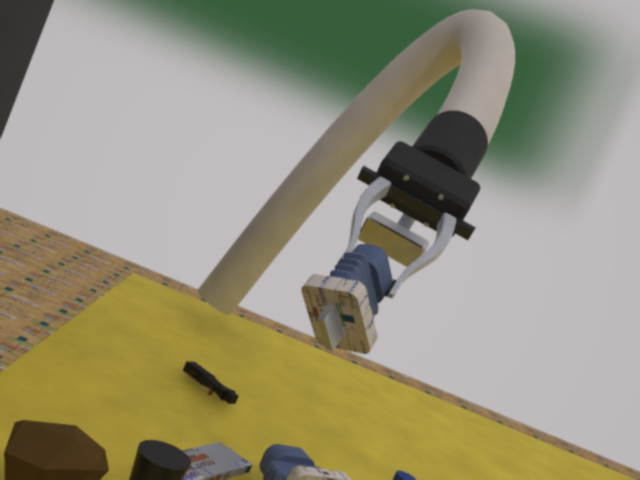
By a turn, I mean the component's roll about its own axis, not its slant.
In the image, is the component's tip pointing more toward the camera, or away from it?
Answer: toward
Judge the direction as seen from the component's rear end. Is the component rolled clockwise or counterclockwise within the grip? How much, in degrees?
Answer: 31 degrees clockwise
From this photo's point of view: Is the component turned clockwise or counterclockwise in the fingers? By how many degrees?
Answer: 31 degrees counterclockwise
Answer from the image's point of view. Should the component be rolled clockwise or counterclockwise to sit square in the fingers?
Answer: clockwise
